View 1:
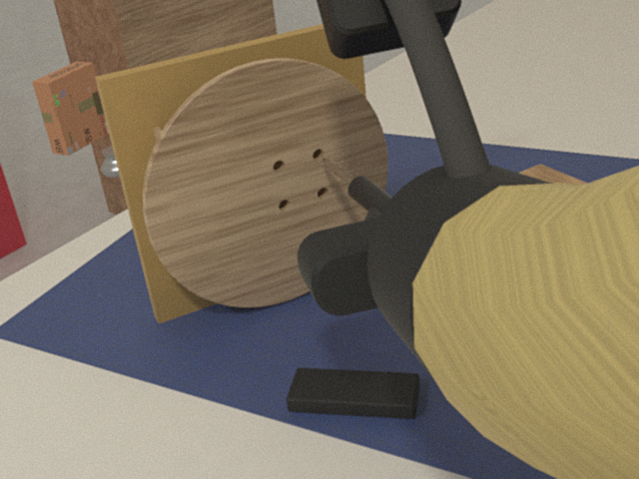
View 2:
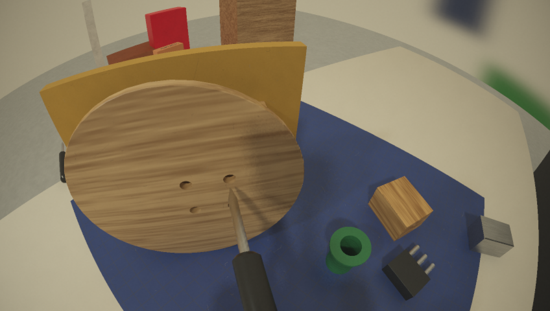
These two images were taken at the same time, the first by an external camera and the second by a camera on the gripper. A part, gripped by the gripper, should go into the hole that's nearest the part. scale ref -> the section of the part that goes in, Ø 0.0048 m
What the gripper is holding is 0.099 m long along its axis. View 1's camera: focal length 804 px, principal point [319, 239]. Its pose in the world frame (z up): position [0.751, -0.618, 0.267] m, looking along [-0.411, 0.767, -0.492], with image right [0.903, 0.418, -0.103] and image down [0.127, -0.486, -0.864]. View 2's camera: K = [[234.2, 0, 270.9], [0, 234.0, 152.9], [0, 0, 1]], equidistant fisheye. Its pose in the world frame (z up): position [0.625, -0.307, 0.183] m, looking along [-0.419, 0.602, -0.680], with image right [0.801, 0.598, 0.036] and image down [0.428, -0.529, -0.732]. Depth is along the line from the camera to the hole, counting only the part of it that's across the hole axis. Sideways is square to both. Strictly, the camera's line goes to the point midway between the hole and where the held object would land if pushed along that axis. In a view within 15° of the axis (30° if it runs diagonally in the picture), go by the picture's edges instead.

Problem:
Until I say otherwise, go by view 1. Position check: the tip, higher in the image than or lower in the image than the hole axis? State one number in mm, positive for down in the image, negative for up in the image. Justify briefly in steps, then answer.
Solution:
Tip at [322, 158], hole at [318, 154]
Gap along the axis ≈ 6.2 mm
Pushed straight in, it lands at [317, 155]
Its miss has a component of 0.7 px down in the image
Scale that way ≈ 1.81 px/mm
Offset = 0.7 / 1.81 = 0.4 mm
=> 0.4
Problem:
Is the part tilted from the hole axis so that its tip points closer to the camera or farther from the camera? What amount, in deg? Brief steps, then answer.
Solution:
Tip at [322, 158]
50 mm back along its center line: [369, 196]
If it were straight, that would be at [367, 191]
The difference has a component of 5.4 px farther from the camera
At about 1.59 px/mm, that's 5.4 / 1.59 = 3.4 mm
Its rear end leans asin(3.4 / 50) = 4° that way, so its tip points closer to the camera
=> Closer, 4 degrees
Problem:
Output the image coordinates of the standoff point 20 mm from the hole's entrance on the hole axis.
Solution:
[334, 166]
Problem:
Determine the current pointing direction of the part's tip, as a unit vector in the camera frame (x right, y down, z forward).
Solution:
[-0.47, -0.45, 0.76]
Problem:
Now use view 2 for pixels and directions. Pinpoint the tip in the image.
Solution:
[230, 188]
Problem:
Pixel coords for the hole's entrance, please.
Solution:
[229, 179]
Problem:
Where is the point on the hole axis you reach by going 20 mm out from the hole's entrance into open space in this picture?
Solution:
[235, 209]
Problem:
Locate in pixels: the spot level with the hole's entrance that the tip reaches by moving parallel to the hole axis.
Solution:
[228, 179]
